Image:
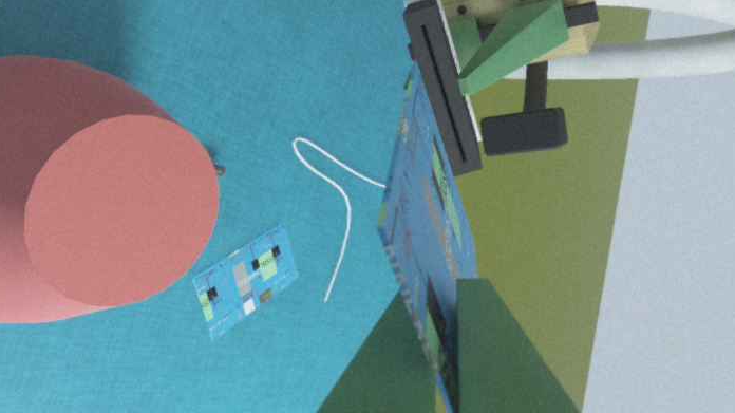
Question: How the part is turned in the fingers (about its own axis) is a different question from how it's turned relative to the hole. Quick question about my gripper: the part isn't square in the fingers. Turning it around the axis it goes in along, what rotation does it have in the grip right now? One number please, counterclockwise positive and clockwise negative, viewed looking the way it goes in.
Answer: 16°
